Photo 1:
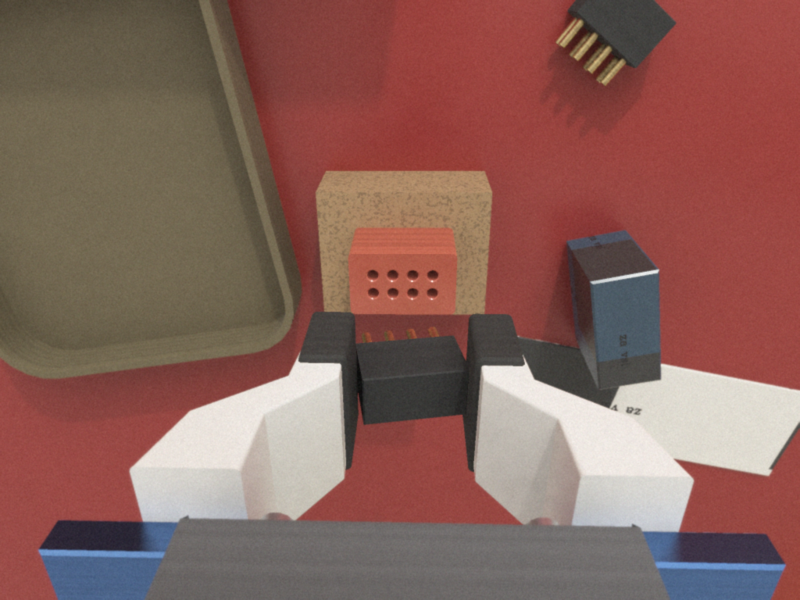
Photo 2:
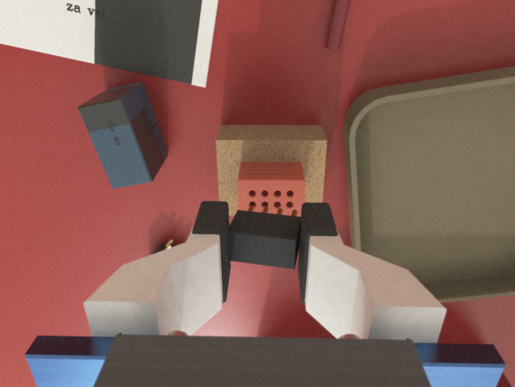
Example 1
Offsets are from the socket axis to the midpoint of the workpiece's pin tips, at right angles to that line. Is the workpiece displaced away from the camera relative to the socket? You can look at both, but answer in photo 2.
No

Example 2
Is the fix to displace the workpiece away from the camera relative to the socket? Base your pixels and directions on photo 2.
Yes

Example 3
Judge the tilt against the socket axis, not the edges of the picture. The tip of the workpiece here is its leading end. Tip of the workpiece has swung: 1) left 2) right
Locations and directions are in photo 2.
2

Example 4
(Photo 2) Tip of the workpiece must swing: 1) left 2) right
1
